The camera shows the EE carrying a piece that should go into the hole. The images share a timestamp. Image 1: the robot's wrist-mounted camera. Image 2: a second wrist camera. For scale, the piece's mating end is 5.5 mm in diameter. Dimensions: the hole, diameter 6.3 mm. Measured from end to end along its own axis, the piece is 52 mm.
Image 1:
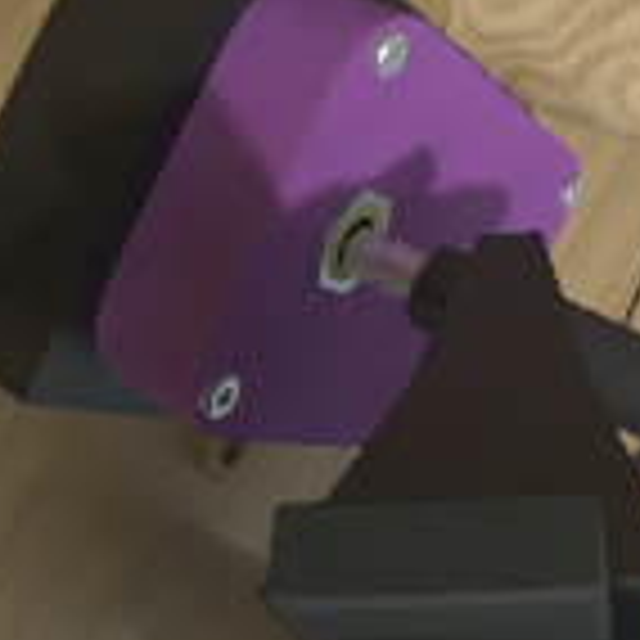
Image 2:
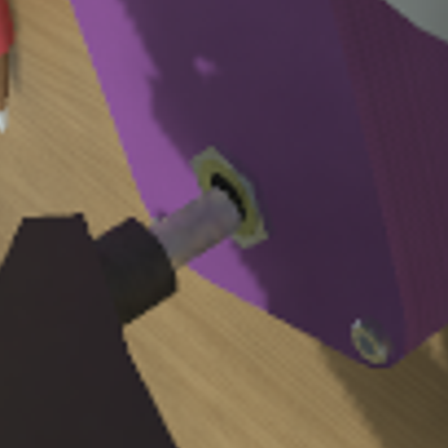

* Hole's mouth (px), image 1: (355, 242)
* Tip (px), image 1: (352, 247)
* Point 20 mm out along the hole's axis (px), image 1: (505, 321)
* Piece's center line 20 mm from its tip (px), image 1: (504, 320)
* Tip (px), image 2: (231, 205)
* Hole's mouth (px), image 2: (227, 198)
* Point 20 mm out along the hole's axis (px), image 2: (81, 289)
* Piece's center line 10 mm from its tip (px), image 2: (158, 251)
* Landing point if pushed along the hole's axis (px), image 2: (232, 204)
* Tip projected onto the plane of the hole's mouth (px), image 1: (350, 246)
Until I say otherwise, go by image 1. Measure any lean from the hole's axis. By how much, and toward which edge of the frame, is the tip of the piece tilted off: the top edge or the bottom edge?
2° toward the bottom edge
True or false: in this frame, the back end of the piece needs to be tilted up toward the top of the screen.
False
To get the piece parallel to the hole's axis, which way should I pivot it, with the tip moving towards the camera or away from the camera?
Towards
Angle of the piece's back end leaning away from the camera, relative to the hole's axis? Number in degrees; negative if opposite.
-2
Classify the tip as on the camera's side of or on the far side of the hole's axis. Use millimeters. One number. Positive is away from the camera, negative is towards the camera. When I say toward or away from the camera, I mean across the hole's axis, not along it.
-1
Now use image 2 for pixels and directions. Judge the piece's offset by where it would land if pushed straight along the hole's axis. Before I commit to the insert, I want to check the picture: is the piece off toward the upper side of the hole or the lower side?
It's off toward the lower side in the picture.
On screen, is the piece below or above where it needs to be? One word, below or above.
below
